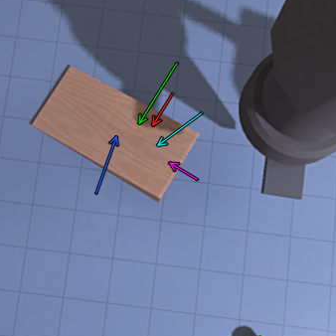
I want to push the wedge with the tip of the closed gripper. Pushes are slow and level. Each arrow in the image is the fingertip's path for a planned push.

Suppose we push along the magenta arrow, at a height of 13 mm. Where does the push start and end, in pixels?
From [197, 179] to [170, 163]

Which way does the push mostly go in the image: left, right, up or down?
left

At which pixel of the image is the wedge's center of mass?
[130, 140]

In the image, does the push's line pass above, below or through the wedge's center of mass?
Through it

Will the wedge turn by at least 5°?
No.
